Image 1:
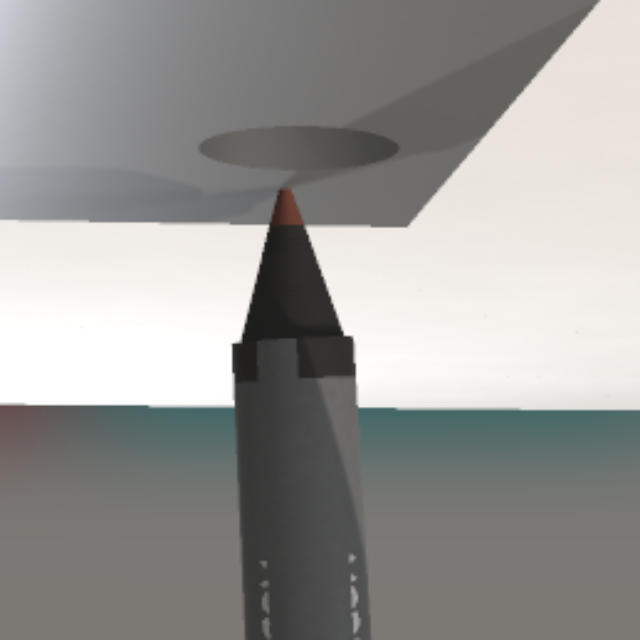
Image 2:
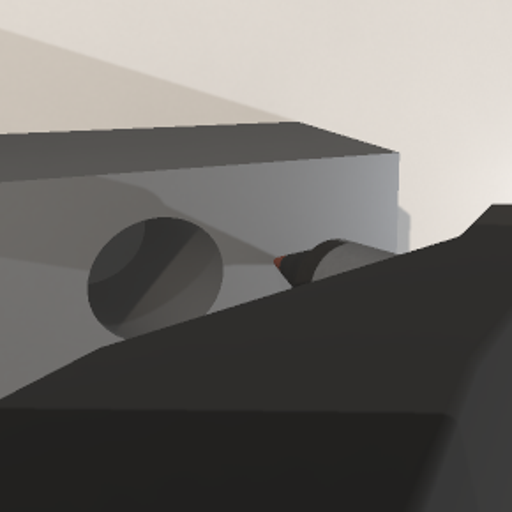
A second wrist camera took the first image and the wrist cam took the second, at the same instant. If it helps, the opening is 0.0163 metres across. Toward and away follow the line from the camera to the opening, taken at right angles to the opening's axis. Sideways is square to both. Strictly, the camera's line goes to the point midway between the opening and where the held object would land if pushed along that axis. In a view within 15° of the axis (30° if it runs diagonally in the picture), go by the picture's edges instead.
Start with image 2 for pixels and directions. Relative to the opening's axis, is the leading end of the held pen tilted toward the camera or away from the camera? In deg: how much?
Toward, 0.9°
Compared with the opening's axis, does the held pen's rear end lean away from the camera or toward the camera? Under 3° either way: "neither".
neither
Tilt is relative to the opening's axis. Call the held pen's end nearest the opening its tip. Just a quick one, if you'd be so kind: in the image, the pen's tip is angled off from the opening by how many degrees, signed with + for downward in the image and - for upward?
+5.3°
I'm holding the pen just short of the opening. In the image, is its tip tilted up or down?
Down
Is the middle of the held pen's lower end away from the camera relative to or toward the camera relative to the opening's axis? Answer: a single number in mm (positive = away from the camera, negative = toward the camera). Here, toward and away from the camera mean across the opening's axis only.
12.1
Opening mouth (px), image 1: (298, 149)
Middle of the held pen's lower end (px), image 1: (284, 189)
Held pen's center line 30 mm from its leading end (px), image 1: (302, 534)
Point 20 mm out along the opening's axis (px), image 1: (297, 400)
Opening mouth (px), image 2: (158, 280)
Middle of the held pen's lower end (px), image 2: (276, 261)
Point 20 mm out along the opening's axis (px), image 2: (228, 326)
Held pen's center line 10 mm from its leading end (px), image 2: (318, 274)
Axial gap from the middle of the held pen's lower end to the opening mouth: 0.2 mm
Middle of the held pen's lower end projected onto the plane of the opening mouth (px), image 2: (276, 260)
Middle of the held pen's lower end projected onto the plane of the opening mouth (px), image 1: (284, 187)
